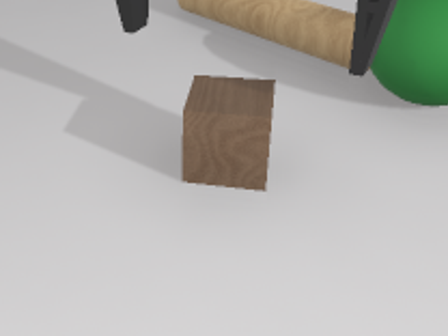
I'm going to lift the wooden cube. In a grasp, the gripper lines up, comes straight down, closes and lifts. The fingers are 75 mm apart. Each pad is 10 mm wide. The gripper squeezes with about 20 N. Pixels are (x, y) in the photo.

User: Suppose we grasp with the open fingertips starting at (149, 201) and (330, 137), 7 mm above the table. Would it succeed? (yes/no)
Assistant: no
